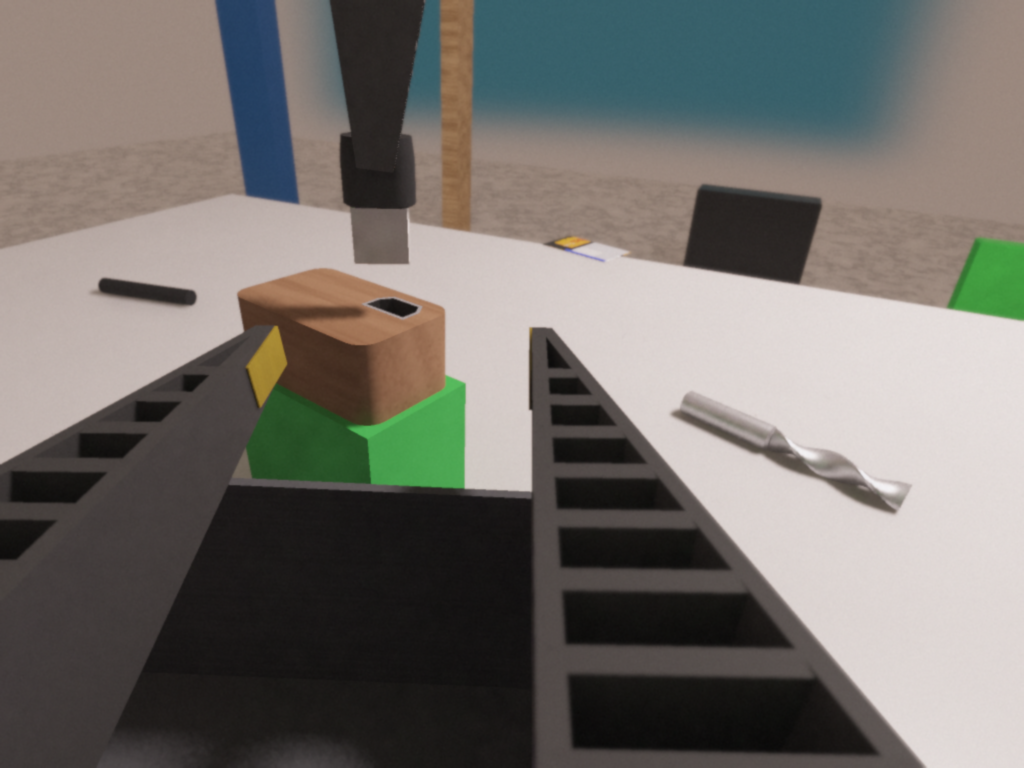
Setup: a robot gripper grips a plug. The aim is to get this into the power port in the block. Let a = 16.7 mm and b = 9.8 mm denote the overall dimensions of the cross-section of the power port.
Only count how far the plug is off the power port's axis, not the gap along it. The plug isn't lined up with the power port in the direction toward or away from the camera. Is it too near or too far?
Too near
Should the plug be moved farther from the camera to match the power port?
Yes
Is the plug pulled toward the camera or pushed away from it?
pulled
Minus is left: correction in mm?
3 mm
